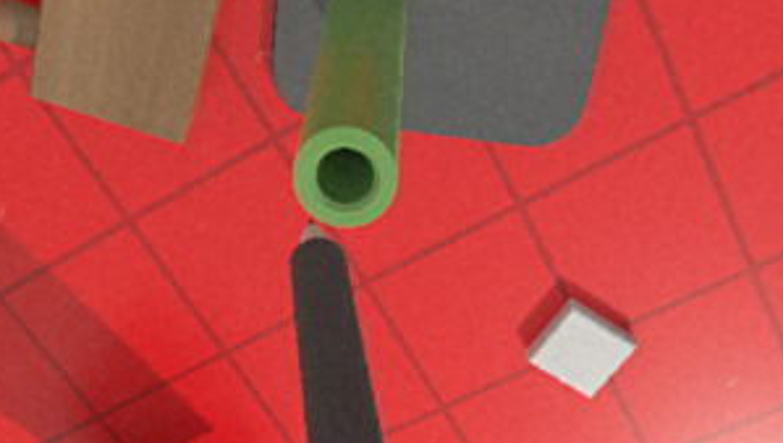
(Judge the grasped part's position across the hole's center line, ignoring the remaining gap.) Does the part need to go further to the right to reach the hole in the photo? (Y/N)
Y

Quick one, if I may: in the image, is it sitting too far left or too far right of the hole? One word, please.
left

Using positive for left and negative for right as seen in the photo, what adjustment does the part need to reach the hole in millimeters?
-3.6 mm

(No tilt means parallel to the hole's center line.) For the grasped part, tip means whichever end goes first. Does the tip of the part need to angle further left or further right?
Further right

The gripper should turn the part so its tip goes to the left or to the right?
So the tip goes to the right.

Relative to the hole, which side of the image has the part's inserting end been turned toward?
Left

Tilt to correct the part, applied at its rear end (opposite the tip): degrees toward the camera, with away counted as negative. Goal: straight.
-7°

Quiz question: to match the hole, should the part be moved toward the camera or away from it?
Toward it

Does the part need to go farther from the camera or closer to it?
Closer to the camera, by 3.6 mm.

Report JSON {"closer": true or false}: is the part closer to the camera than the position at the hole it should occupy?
{"closer": false}
